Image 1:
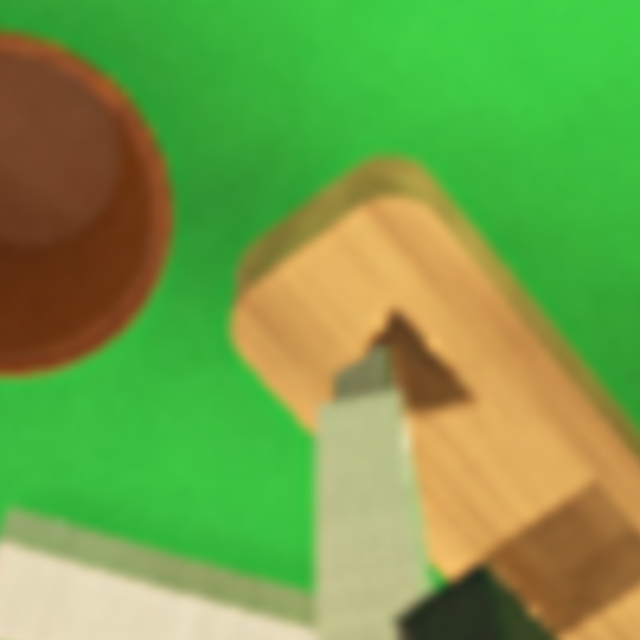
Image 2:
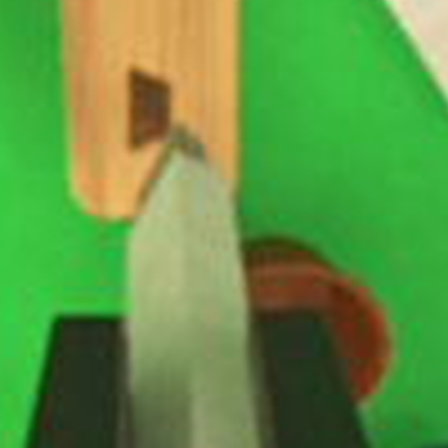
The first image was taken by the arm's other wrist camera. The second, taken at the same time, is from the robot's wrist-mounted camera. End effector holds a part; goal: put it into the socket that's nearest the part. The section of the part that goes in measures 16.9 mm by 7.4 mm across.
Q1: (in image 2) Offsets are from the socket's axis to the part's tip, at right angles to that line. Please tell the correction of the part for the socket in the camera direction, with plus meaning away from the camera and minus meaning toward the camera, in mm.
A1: -5.0 mm
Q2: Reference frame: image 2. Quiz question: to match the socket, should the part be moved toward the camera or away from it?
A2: Toward it
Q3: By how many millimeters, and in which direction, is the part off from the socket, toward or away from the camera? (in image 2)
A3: 5.0 mm away from the camera
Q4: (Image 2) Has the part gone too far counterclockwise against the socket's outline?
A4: No
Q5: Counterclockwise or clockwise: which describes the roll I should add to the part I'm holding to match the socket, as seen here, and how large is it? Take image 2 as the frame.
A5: Counterclockwise, 28°.
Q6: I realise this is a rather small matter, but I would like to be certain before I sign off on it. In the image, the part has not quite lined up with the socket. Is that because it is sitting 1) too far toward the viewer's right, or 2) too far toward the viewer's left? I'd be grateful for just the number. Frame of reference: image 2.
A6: 1
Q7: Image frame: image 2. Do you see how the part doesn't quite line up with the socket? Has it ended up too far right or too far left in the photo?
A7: It's ended up too far right.
